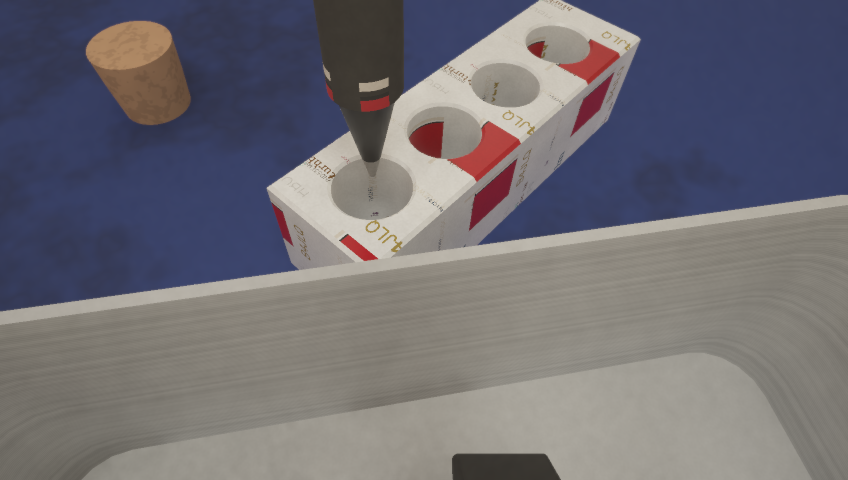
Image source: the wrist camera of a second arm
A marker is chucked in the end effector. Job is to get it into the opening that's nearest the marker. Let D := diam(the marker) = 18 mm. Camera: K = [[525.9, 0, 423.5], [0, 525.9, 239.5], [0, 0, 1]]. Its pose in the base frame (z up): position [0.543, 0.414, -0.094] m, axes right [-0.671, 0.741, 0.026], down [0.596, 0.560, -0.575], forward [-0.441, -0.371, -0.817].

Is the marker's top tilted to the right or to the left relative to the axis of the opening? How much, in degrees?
0 degrees
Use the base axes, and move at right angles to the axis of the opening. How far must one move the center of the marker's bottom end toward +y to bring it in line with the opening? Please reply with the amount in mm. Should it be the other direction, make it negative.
1.5
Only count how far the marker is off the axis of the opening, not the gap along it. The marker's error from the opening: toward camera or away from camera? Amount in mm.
Away from camera, 2.3 mm.
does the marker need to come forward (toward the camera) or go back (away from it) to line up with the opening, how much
forward, 2.3 mm
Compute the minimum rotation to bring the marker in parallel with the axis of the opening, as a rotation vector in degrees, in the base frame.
[0, 0, 0]
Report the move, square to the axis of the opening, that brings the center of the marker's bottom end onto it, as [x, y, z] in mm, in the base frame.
[1.8, 1.5, 0.0]
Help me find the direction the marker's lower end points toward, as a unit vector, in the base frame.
[0.00, 0.00, -1.00]
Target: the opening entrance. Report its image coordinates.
[372, 185]
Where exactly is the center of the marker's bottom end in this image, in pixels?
[372, 174]
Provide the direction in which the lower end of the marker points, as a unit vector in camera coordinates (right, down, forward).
[-0.03, 0.58, 0.82]
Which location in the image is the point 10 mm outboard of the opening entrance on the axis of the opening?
[369, 160]
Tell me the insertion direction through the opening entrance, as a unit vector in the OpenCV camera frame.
[-0.03, 0.58, 0.82]
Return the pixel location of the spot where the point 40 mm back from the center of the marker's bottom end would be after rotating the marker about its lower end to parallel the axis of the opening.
[362, 50]
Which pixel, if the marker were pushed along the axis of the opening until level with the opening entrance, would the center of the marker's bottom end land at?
[372, 178]
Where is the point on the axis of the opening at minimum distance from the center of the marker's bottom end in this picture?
[371, 180]
